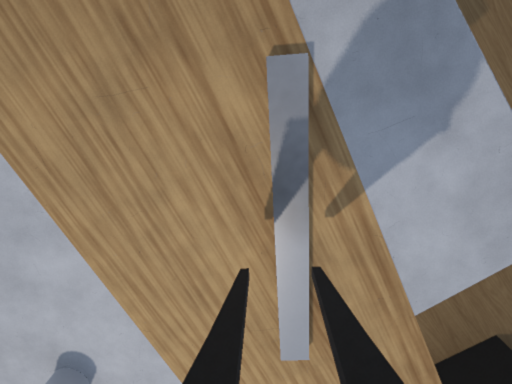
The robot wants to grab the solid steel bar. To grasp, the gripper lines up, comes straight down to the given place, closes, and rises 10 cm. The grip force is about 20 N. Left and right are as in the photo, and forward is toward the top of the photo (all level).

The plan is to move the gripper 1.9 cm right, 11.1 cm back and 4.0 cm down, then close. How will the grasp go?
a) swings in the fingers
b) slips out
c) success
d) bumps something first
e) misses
a

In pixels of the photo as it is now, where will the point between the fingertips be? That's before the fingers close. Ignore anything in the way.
(293, 341)

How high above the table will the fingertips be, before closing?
0.6 cm

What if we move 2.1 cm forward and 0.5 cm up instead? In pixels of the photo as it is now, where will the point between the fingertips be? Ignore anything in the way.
(281, 250)

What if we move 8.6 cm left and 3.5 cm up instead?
(144, 302)
